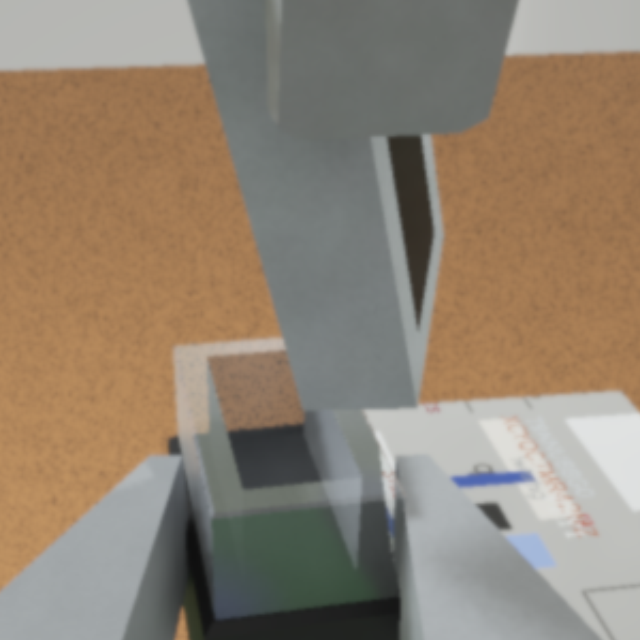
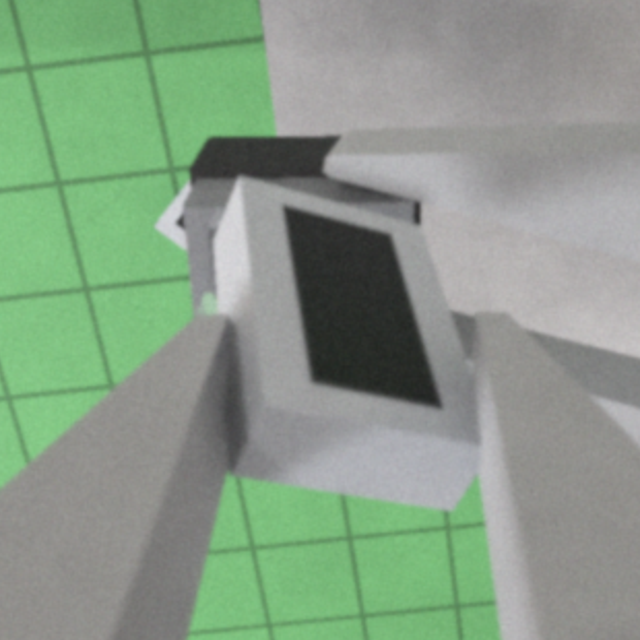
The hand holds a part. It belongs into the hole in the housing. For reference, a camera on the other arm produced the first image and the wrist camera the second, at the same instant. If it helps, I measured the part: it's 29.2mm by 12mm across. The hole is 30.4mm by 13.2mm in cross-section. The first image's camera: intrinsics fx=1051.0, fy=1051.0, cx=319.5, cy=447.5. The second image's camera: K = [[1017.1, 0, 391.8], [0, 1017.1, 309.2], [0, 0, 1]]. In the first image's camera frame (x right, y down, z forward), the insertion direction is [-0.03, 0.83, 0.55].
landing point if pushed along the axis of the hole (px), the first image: (371, 421)
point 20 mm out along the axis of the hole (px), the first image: (278, 255)
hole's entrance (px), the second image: (301, 264)
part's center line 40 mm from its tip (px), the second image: (356, 419)

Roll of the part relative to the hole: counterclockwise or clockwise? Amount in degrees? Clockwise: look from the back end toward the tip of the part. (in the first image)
clockwise, 23.4°
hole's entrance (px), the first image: (277, 411)

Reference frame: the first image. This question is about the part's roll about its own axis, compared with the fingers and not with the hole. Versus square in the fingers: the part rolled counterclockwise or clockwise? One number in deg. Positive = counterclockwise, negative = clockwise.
-24.6
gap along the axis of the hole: 13.5 mm
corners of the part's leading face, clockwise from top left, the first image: (346, 242), (443, 237), (417, 410), (303, 412)

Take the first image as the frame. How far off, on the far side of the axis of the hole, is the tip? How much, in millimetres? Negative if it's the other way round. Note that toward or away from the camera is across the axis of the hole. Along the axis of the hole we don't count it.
-1.5
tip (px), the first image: (378, 318)
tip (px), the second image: (318, 232)
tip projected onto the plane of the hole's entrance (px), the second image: (323, 203)

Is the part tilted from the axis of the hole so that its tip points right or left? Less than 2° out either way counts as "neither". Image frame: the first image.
right

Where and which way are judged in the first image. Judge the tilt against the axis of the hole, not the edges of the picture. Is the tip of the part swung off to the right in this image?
Yes.

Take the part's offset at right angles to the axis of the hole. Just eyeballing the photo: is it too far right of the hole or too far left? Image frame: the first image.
It's too far right.

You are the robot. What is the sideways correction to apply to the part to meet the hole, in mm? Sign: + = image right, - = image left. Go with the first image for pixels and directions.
-11.3 mm

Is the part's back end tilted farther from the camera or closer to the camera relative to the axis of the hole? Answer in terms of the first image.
closer
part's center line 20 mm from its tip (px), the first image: (348, 162)
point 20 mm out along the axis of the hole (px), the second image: (291, 314)

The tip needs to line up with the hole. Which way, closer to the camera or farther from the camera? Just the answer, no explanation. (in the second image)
farther

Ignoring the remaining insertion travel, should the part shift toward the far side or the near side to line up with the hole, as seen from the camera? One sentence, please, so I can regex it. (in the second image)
It should shift toward the far side.
